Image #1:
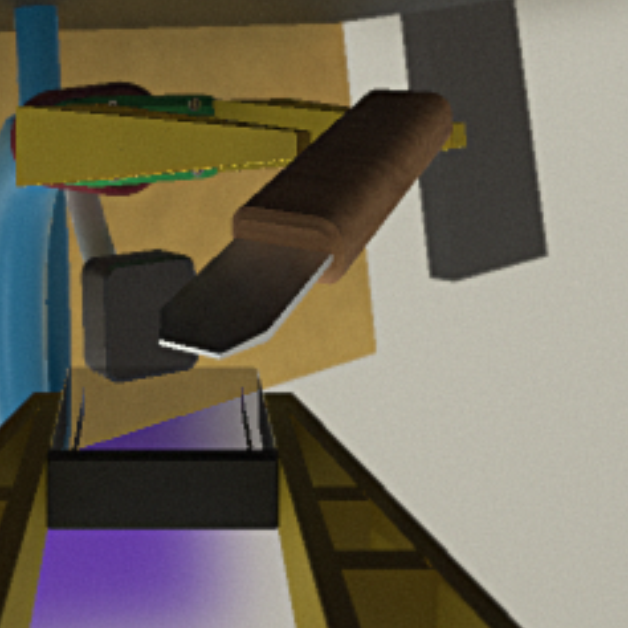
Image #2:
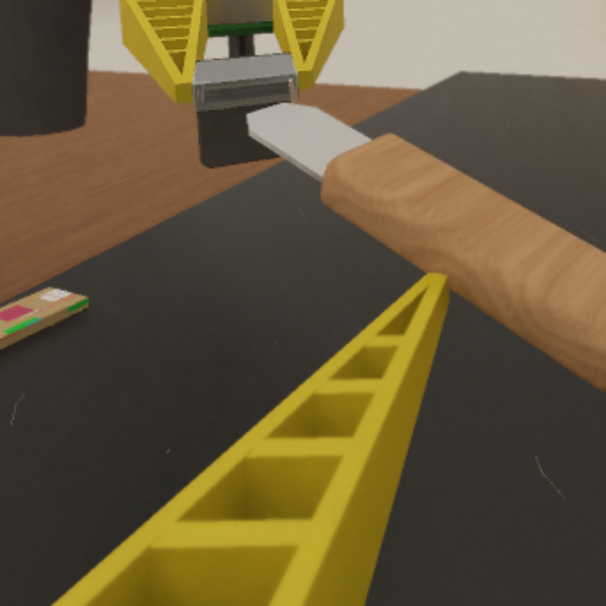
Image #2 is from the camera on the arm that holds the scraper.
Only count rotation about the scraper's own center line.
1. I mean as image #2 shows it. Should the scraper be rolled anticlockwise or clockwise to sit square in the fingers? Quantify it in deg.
23 degrees anticlockwise

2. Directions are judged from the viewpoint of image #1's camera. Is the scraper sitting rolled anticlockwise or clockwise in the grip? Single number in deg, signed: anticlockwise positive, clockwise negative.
23

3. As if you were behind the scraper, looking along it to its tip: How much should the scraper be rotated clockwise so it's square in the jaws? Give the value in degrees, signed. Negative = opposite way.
-23
